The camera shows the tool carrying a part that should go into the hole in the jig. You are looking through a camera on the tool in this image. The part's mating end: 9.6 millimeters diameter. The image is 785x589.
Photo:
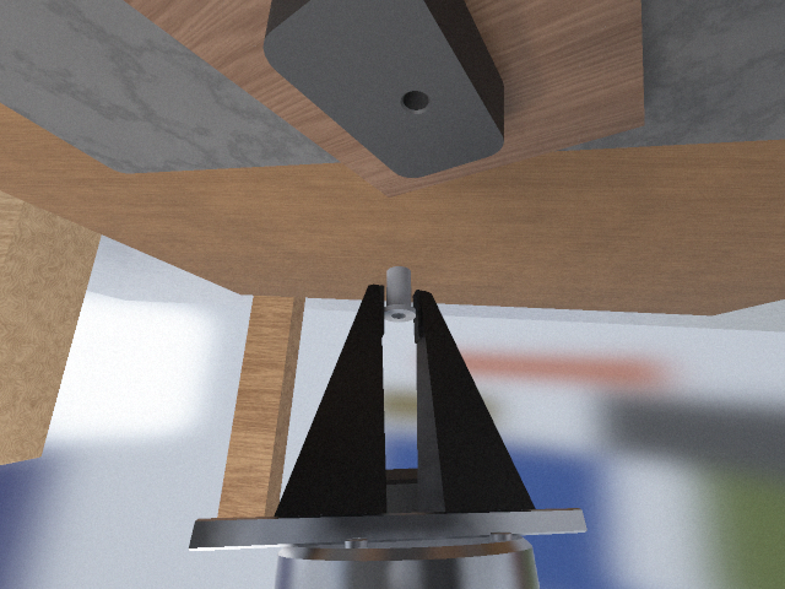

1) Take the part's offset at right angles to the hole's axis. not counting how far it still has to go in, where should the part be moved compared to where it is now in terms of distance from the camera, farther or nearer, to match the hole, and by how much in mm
nearer, 7.2 mm

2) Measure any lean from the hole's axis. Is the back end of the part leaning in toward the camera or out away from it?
toward

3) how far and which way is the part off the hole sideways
2.2 mm left

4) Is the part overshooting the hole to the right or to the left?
left

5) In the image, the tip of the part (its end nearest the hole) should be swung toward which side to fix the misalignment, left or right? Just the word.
right
